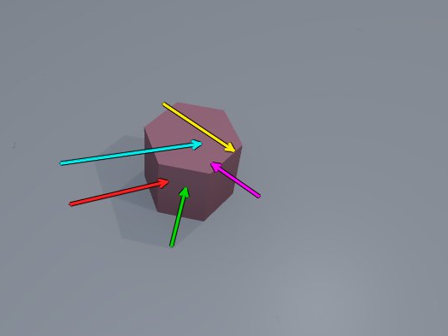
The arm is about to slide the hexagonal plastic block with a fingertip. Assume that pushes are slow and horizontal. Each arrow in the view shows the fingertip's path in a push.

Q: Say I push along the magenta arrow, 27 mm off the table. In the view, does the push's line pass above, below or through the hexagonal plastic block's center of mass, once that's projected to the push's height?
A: Through it

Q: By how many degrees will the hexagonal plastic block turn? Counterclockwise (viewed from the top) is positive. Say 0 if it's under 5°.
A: 0
